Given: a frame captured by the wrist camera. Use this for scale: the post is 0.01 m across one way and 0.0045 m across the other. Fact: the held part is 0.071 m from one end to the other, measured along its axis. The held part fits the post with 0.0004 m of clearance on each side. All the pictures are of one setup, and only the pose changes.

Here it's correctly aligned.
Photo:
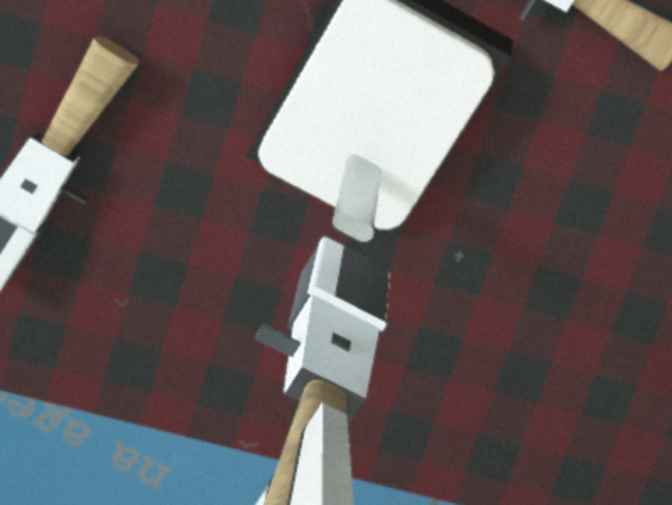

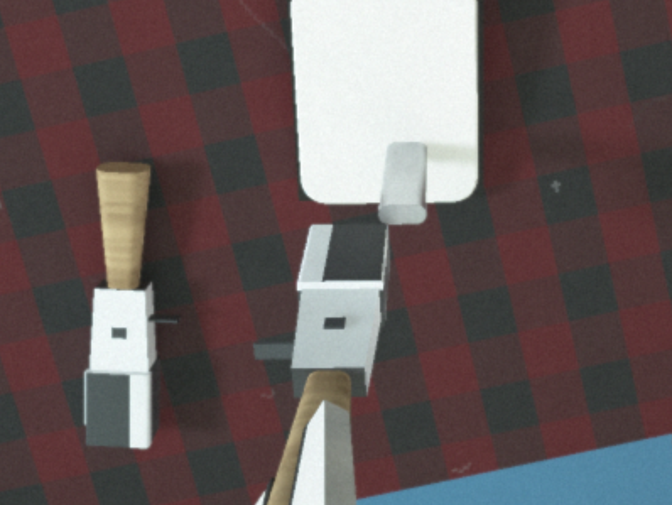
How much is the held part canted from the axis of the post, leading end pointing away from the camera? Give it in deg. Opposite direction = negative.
-5

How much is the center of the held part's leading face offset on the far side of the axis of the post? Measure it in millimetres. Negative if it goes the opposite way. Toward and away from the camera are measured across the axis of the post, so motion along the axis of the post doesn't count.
7.0

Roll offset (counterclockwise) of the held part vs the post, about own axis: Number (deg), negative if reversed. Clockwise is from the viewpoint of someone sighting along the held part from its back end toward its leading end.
1
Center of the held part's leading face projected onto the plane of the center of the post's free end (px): (351, 238)

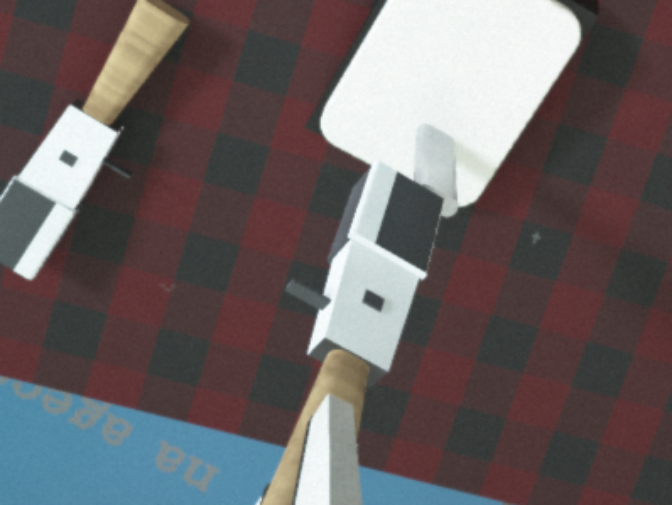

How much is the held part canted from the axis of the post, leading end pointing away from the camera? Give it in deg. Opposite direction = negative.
-19

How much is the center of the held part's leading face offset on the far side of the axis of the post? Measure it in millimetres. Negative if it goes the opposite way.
-3.4

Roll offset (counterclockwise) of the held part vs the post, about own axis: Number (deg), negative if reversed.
-3
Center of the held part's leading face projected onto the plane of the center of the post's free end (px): (399, 183)

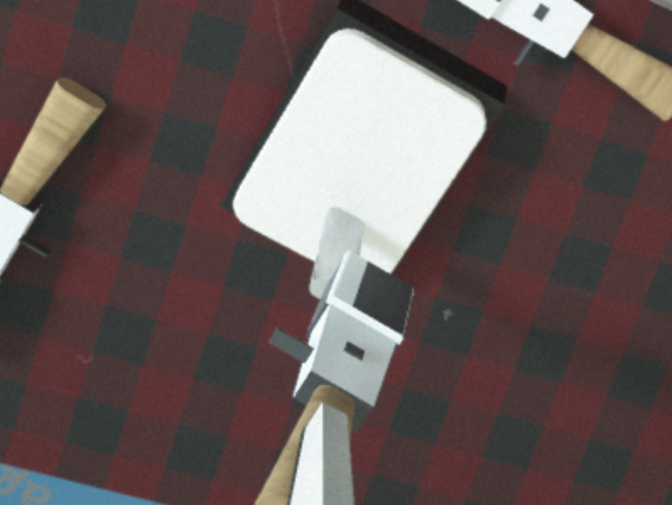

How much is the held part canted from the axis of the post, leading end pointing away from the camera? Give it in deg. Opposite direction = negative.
2

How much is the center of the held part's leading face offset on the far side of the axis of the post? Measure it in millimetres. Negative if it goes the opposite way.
-3.5

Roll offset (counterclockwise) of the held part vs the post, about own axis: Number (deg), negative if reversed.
1
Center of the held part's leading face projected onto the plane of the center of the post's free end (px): (370, 284)

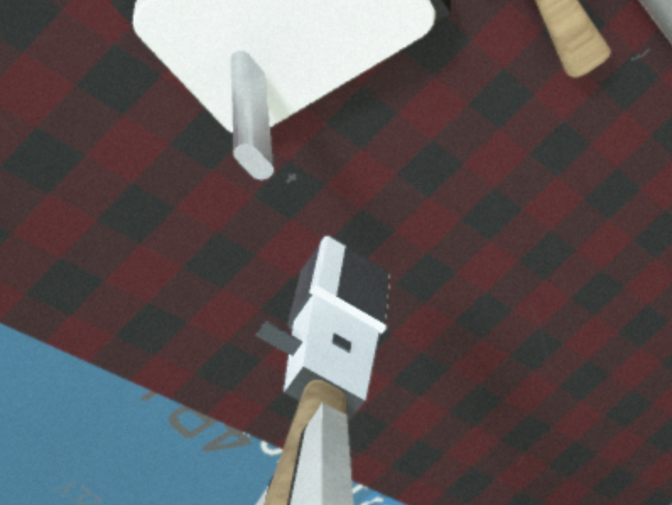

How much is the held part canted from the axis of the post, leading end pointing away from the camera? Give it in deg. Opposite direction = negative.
16

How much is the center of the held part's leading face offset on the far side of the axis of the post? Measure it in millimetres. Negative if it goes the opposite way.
28.3

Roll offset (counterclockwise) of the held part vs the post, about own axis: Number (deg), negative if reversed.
25
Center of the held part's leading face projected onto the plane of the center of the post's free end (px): (342, 255)

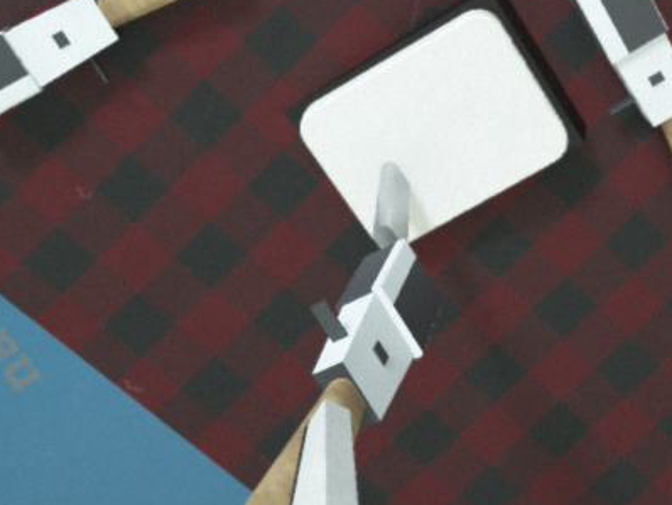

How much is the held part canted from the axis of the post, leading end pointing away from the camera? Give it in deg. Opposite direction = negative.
1

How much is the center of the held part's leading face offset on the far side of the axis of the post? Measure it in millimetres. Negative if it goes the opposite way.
3.2

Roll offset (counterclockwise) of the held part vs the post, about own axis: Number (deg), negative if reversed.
0
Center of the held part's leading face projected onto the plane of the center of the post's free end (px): (404, 258)

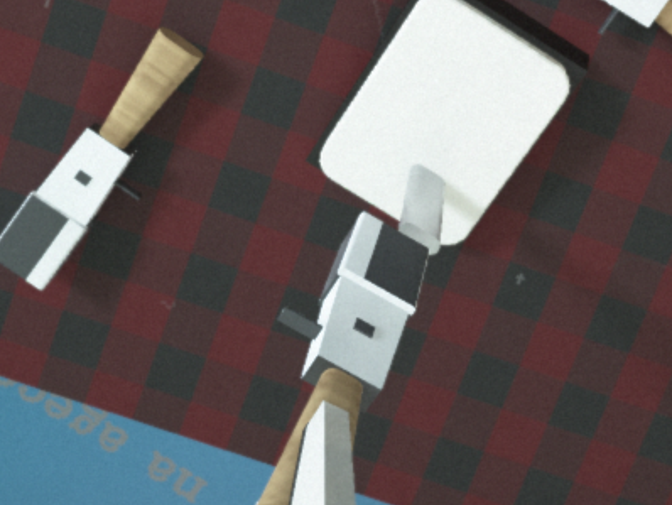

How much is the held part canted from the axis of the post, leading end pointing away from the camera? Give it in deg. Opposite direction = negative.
-8

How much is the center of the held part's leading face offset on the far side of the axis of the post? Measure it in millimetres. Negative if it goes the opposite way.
-2.3

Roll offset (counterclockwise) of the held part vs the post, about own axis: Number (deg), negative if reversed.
2
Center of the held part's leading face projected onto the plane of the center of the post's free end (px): (390, 224)

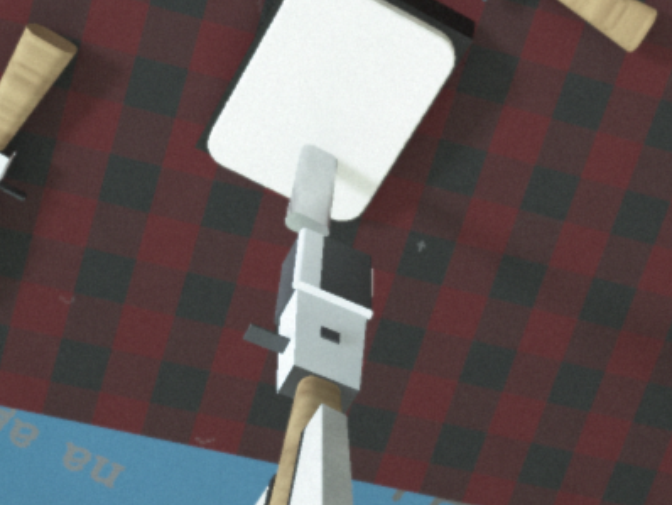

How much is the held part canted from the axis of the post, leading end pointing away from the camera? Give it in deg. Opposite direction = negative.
1

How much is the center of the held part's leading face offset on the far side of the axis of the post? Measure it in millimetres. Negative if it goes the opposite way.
1.7

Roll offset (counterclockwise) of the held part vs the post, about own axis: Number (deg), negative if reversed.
2
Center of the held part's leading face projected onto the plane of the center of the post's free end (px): (330, 236)
